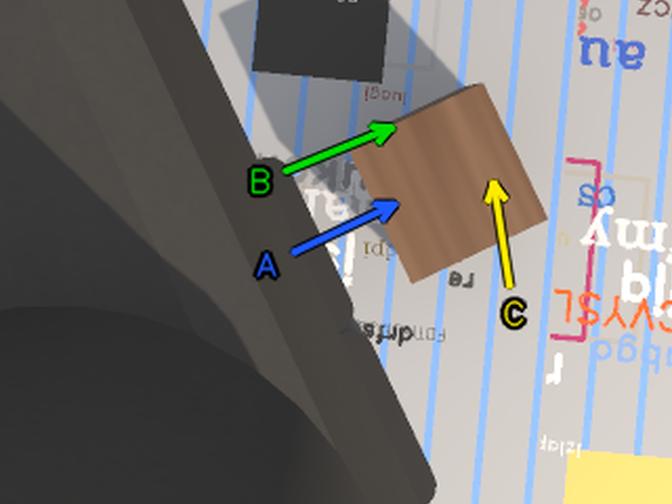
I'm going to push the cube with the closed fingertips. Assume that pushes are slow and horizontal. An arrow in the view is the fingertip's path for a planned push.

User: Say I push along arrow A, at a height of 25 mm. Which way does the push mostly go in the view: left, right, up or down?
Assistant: right

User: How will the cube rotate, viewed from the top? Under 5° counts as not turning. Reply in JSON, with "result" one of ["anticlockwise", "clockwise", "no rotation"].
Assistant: {"result": "no rotation"}
